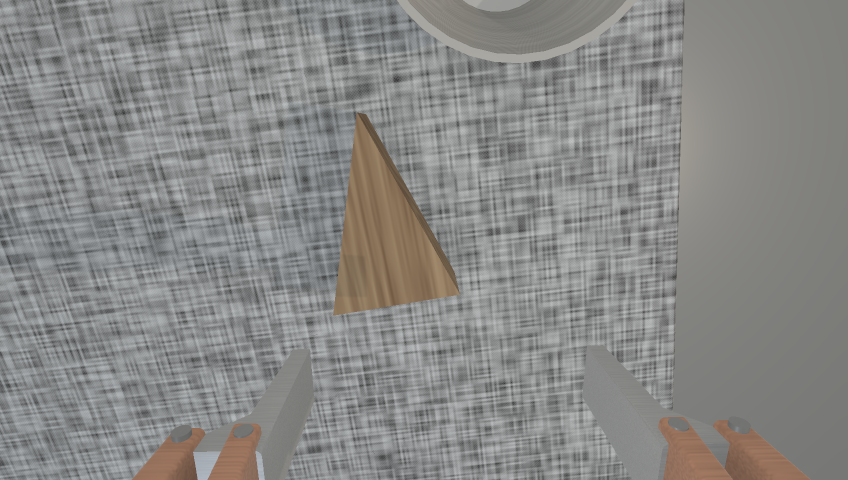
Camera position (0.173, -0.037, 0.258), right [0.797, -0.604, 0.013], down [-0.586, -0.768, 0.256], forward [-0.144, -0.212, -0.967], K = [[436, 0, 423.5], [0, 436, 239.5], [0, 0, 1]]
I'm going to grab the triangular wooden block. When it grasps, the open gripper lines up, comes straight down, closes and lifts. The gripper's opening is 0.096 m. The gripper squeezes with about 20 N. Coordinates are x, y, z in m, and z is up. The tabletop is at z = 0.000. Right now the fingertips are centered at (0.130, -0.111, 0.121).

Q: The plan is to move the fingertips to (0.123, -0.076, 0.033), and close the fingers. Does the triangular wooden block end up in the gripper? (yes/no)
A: yes

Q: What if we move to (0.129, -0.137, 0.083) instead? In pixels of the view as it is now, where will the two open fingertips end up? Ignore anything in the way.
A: (368, 369) and (582, 366)
